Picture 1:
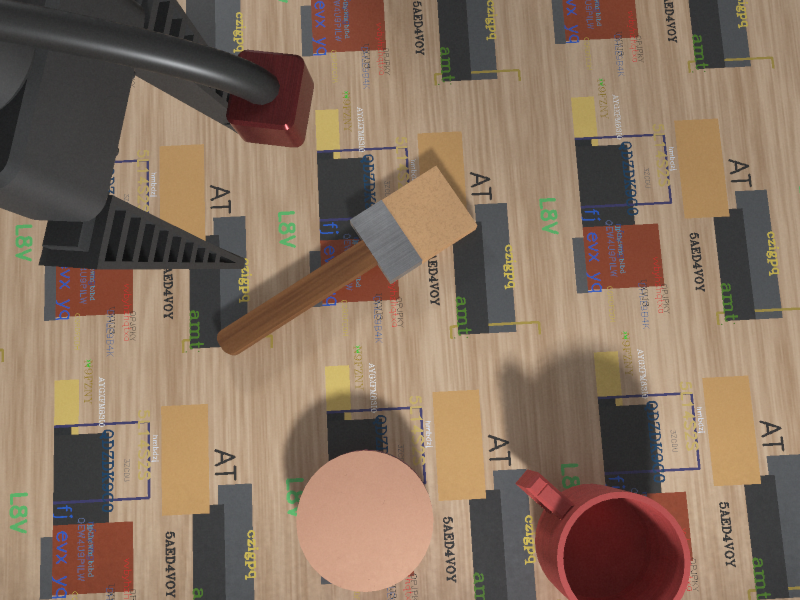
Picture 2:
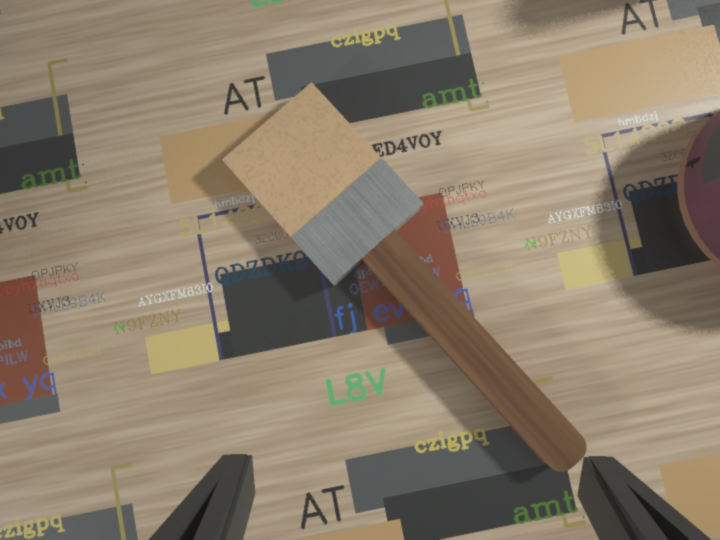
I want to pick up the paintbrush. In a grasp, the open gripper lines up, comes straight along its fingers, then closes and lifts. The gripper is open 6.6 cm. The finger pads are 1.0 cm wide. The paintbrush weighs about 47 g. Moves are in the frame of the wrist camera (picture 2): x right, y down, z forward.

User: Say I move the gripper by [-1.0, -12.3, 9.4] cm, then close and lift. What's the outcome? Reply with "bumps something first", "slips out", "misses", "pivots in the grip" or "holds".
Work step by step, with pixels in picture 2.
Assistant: Open fingertips: [275, 52] and [451, 52]
Their height above the table: 4.0 cm
Way in: clear.
Between the pads: nothing. They close 5.9 cm to the side of it.
Answer: misses
